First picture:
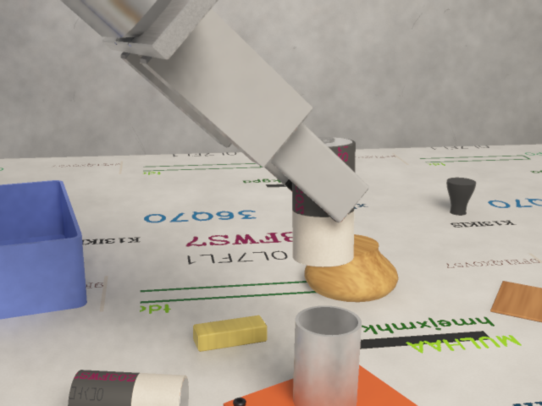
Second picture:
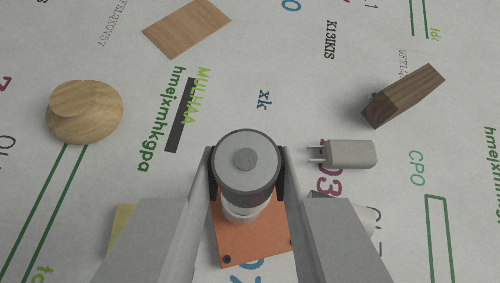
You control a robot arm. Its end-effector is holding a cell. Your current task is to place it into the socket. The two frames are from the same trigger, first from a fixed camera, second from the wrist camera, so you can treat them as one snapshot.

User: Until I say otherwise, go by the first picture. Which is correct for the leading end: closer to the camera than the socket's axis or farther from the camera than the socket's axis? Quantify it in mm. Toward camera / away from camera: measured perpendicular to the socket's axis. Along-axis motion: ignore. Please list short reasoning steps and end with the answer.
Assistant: The first picture: leading end at [322, 257], socket at [328, 320]
The second picture: leading end at [247, 190], socket at [243, 194]
Let g be the gap along the axis, d the offset away from the first picture's camera, and s the offset to the right in the first picture
s ≈ -3.5 mm
In the first picture it looks 26.5 mm out along the axis: 0.89 g + 0.46 d = 26.5
In the second picture it looks 1.3 mm across the axis (right is positive): -0.98 d + 0.2 s = 1.3
Solving: g = 30.8 mm, d = -2.0 mm
So: 2.0 mm closer

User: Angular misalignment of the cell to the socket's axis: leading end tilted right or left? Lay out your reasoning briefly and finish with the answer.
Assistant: Leading end at [322, 257]
50 mm back along its center line: [323, 141]
If it were straight, that would be at [327, 143]
The difference has a component of 4.1 px left
At about 2.47 px/mm, that's 4.1 / 2.47 = 1.7 mm
Its back end leans asin(1.7 / 50) = 2° that way, so its leading end points right
So: right

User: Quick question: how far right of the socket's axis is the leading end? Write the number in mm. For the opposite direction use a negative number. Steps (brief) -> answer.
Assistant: Leading end at [322, 257], socket at [328, 320]
Gap along the axis ≈ 31.0 mm
Pushed straight in, it lands at [320, 322]
Its miss has a component of 8.0 px left
Scale that way ≈ 2.27 px/mm
Offset = 8.0 / 2.27 = 3.5 mm
So: -3.5

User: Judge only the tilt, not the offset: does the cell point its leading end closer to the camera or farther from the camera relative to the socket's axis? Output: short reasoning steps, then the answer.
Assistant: Leading end at [322, 257]
50 mm back along its center line: [323, 141]
If it were straight, that would be at [327, 143]
The difference has a component of 1.9 px farther from the camera
At about 0.56 px/mm, that's 1.9 / 0.56 = 3.4 mm
Its back end leans asin(3.4 / 50) = 4° that way, so its leading end points closer to the camera
So: closer
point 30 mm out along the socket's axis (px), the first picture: [331, 258]
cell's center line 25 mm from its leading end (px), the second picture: [246, 177]
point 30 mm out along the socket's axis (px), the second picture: [246, 183]
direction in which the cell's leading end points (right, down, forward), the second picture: [0.00, 0.40, 0.92]
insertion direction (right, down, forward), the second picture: [-0.08, 0.40, 0.92]
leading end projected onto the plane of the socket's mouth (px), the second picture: [244, 201]

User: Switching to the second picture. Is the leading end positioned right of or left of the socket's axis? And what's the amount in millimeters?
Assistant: 0.4 mm right
